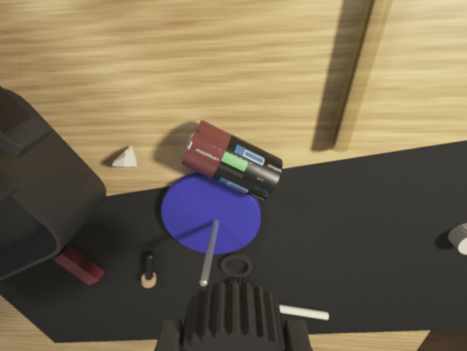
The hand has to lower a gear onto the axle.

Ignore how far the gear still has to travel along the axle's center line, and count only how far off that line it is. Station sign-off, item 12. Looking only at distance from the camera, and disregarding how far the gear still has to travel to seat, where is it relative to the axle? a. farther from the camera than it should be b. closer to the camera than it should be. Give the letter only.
b
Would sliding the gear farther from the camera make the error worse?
No
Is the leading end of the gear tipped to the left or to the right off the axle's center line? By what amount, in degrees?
4.4° left
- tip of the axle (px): [203, 284]
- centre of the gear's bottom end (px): [233, 310]
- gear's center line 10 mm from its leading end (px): [233, 337]
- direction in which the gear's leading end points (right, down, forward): [0.00, -0.51, 0.86]
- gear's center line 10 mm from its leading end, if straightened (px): [231, 337]
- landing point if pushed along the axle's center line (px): [239, 235]
